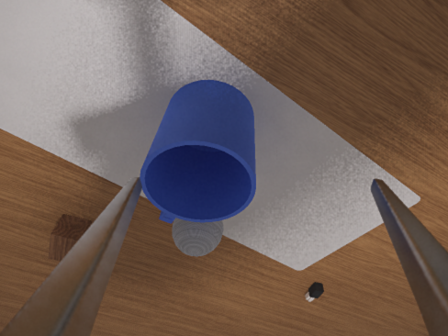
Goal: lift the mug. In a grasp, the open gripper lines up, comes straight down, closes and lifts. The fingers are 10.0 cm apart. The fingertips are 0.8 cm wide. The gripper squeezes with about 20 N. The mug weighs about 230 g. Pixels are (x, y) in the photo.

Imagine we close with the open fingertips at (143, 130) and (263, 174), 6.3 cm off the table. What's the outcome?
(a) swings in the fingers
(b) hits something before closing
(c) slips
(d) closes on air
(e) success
e
